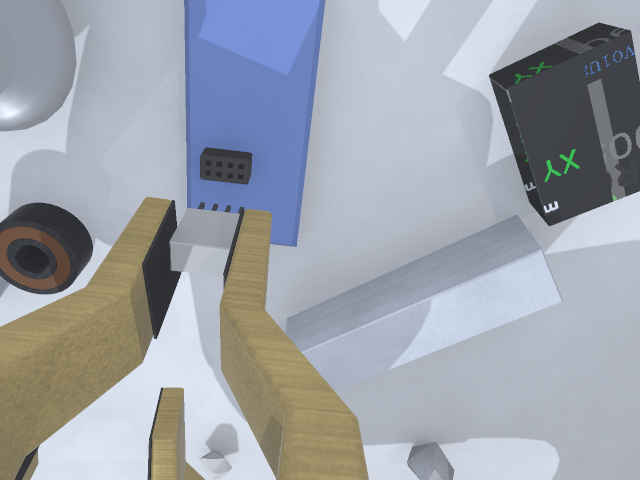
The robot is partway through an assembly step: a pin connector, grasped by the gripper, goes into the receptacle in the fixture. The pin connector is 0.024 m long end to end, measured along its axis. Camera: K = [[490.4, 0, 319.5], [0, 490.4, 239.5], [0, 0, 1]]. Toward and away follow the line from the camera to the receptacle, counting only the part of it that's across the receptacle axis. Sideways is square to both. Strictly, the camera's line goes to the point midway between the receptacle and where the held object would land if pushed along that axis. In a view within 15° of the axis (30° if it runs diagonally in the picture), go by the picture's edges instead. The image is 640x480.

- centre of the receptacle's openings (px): (224, 170)
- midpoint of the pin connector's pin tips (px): (222, 212)
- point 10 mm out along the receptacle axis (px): (218, 182)
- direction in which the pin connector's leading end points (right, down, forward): [0.01, -0.51, 0.86]
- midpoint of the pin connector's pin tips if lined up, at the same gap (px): (205, 210)
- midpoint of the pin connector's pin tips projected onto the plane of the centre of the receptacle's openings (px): (238, 171)

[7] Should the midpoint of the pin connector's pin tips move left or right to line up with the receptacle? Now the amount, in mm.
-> left, 4.2 mm

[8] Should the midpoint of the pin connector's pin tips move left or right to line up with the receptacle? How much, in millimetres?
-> left, 4.2 mm

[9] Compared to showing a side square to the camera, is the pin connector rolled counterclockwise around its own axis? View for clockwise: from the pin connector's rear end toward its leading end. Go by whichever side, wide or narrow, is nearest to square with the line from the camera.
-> yes

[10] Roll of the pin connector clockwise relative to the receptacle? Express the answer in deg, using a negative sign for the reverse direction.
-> 0.0
